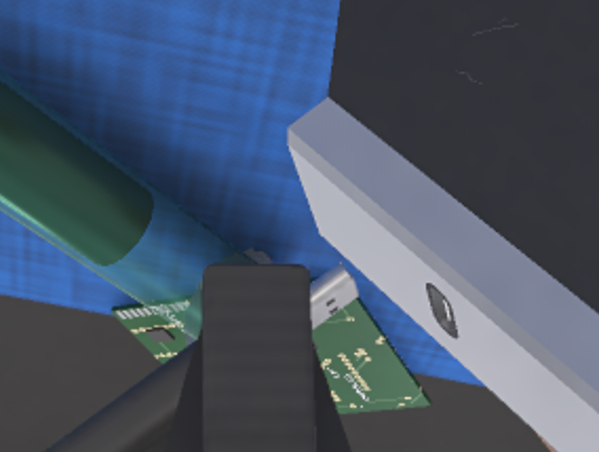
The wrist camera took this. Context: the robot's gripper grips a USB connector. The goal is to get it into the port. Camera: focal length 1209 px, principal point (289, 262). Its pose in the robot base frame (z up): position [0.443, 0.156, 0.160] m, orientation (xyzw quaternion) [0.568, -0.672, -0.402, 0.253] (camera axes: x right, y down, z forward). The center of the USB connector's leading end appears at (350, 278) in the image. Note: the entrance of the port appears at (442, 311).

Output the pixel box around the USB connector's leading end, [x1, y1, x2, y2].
[340, 261, 359, 294]

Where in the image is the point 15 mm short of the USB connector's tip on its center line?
(235, 362)

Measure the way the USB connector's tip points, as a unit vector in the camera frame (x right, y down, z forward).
[0.81, -0.59, 0.05]

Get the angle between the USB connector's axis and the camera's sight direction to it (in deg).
85

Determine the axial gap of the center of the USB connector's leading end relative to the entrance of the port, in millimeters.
12

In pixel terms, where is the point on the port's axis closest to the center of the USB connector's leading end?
(370, 370)

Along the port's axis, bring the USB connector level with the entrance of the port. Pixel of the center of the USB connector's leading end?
(434, 211)

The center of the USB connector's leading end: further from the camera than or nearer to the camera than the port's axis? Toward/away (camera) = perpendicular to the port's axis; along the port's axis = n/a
nearer

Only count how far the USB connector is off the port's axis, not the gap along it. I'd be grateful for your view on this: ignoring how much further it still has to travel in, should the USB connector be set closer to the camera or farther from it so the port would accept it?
farther

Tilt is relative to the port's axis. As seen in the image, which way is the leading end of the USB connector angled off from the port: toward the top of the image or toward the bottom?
bottom

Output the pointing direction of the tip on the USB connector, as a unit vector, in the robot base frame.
[0.11, -0.79, -0.61]

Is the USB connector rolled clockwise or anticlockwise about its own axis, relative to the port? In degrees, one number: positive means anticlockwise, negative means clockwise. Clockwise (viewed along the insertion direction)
-18

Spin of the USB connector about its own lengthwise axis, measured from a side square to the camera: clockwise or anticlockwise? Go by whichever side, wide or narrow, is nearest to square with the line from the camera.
anticlockwise

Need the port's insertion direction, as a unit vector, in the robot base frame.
[0.00, -0.71, -0.70]

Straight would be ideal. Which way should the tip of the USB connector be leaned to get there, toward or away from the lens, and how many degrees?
Away from the lens, 9°

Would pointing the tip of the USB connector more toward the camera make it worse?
Yes

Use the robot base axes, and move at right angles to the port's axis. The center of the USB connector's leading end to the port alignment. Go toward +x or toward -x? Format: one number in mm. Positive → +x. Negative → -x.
-24
